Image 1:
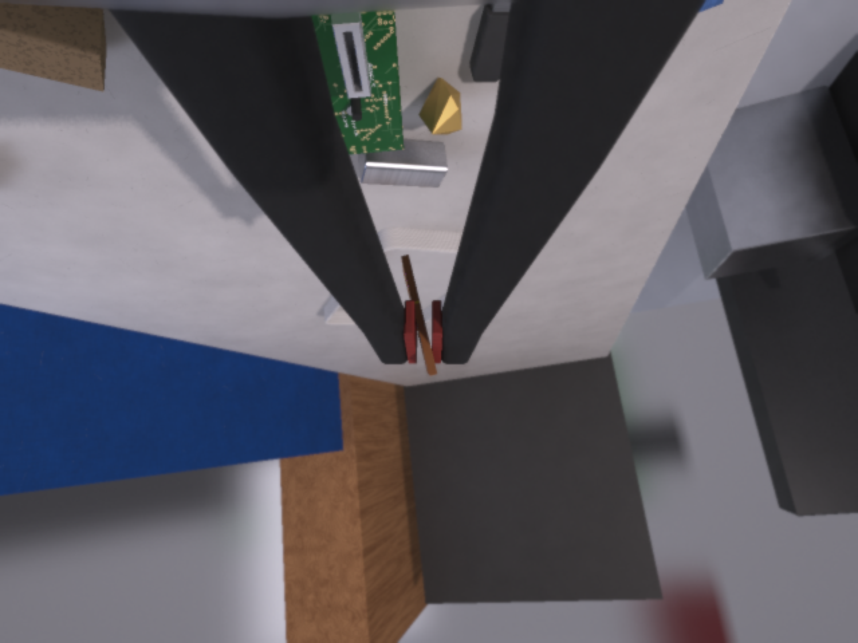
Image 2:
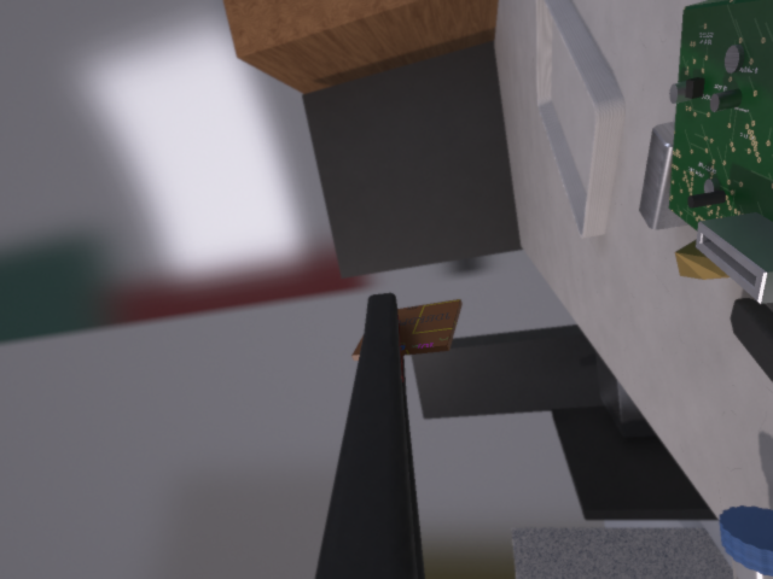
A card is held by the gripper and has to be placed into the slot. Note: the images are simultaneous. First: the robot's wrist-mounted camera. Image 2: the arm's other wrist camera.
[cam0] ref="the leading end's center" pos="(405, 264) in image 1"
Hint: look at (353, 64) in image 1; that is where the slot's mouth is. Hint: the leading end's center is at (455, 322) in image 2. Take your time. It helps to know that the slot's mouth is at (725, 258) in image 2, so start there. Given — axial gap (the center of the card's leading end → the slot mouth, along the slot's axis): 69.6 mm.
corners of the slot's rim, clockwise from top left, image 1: (343, 32), (352, 32), (362, 92), (354, 92)
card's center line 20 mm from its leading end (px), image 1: (422, 332)
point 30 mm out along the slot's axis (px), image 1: (360, 146)
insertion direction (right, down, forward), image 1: [-0.11, -0.96, 0.24]
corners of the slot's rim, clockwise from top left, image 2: (701, 234), (755, 277), (753, 287), (700, 243)
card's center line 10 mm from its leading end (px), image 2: (425, 326)
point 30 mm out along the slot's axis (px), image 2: (596, 276)
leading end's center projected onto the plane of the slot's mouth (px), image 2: (720, 290)
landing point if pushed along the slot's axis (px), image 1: (383, 62)

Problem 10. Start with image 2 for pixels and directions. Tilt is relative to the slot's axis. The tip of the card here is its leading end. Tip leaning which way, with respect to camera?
Toward the camera.

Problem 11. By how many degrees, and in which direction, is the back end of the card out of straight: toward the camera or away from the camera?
12°, away from the camera

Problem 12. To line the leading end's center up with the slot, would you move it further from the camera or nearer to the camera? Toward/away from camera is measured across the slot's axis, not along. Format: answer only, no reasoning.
nearer

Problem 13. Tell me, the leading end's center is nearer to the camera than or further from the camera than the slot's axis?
further
